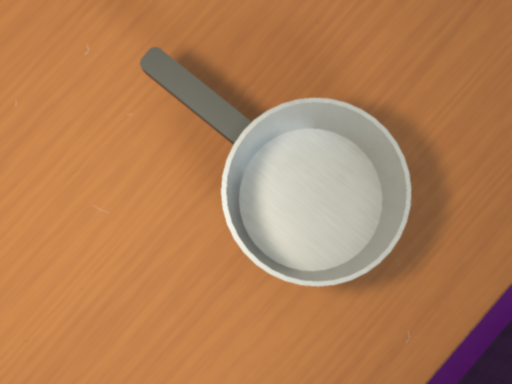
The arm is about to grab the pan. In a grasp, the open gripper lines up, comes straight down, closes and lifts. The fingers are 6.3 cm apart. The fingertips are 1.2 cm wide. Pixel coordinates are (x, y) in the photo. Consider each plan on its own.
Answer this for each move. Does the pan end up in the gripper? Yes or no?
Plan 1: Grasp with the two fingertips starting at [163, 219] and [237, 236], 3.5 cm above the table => No
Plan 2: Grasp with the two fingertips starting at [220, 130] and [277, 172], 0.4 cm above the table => No
